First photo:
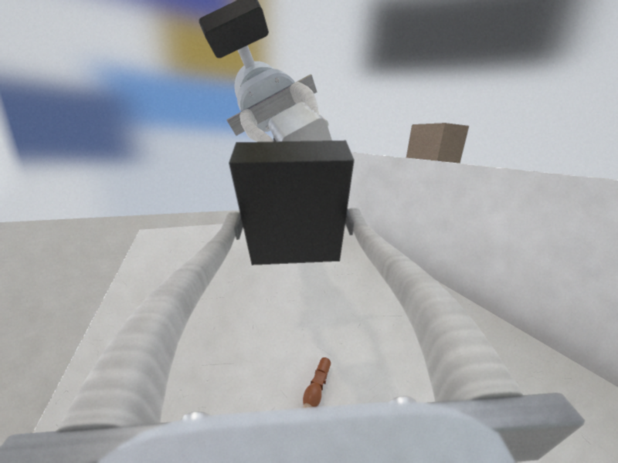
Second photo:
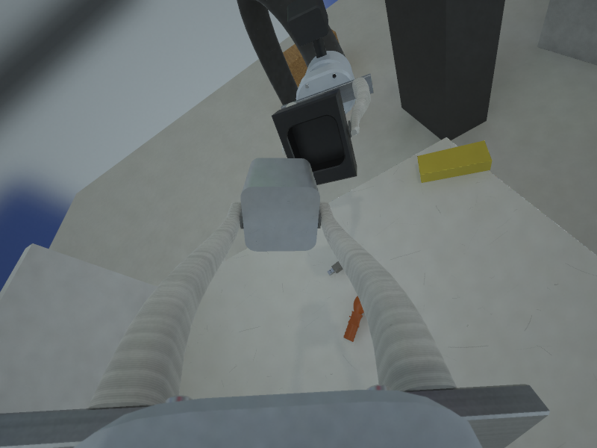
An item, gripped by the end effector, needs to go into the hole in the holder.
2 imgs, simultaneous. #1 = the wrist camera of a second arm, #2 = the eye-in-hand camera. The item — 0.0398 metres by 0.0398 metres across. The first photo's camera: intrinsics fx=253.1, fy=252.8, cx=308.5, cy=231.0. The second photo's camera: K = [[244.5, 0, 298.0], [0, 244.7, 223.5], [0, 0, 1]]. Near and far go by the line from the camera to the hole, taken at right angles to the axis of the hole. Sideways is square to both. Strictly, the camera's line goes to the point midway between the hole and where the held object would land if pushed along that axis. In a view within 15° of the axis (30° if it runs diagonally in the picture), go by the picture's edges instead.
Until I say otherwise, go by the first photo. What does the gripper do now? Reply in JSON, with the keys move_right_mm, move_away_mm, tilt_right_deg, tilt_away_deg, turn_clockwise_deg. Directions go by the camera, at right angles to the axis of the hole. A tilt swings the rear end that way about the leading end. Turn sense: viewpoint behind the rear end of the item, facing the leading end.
{"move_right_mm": -15.4, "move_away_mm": -2.3, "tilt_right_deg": 16, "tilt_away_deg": 0, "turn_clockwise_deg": -21}
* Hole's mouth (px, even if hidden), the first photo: [292, 195]
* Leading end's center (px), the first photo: [310, 149]
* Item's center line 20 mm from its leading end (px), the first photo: [302, 140]
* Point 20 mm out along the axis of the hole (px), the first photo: [292, 178]
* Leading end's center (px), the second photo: [280, 186]
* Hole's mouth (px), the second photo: [315, 146]
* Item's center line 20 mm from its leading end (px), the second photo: [280, 199]
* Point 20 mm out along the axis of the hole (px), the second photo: [312, 155]
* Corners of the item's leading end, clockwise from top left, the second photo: [249, 157], [311, 158], [307, 211], [253, 211]
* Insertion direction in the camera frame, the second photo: [0.20, -0.58, 0.79]
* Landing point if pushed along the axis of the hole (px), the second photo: [299, 152]
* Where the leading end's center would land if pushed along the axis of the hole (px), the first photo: [317, 196]
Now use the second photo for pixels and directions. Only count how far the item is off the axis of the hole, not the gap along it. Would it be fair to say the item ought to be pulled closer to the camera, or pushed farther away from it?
pulled
